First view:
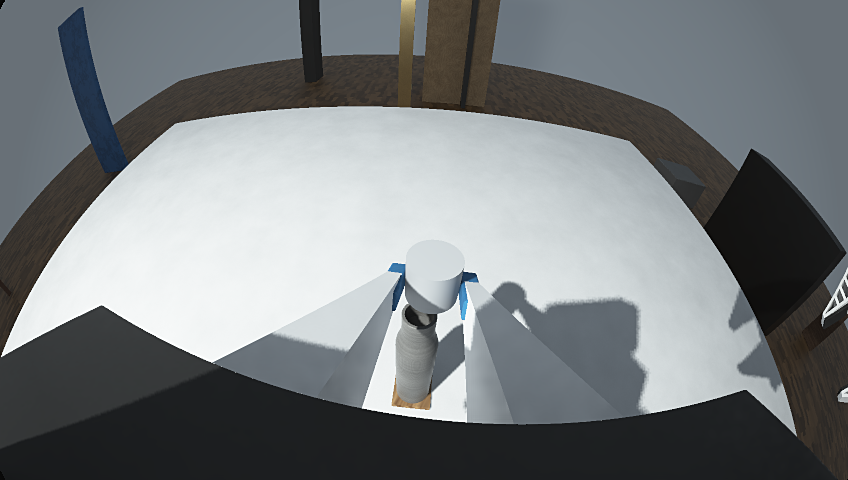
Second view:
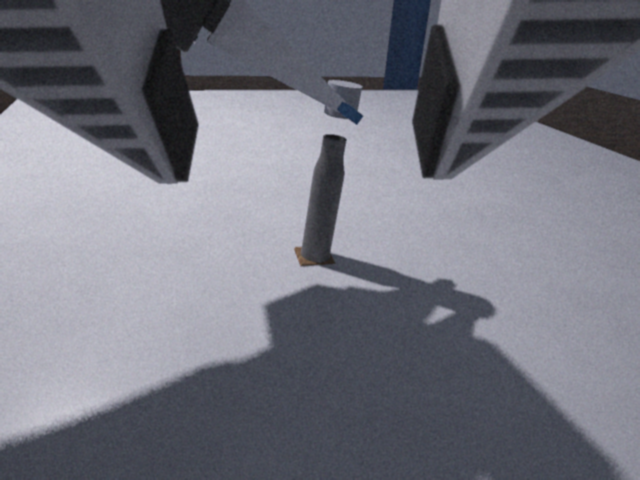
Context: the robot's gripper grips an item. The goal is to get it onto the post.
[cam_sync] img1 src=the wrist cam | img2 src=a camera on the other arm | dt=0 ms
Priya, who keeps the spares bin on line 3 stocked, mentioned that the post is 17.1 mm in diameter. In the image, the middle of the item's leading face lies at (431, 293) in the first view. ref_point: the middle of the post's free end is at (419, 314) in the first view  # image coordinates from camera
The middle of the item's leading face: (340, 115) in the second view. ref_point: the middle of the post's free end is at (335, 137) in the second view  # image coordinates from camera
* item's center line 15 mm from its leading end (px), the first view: (434, 268)
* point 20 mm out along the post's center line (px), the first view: (422, 286)
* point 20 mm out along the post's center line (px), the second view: (339, 108)
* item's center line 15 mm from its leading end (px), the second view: (343, 92)
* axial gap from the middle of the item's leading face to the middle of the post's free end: 16.4 mm
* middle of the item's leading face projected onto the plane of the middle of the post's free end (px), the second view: (336, 138)
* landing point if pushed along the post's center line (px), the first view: (428, 315)
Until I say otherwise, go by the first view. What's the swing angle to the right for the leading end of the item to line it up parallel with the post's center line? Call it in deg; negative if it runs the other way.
0
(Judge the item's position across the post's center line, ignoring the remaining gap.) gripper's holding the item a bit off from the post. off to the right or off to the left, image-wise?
to the right
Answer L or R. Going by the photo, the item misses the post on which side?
R
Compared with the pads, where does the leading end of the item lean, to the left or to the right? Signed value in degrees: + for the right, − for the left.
0
